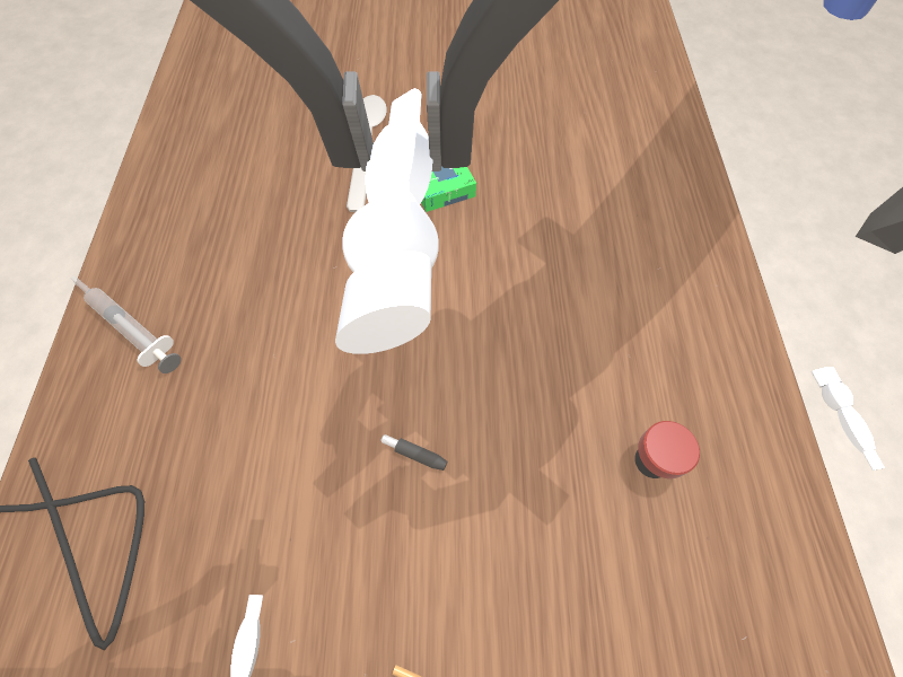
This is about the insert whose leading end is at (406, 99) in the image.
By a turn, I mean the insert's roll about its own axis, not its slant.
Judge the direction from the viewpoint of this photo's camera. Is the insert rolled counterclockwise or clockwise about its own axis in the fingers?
Counterclockwise
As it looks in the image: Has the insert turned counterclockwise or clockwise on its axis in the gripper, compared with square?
Counterclockwise
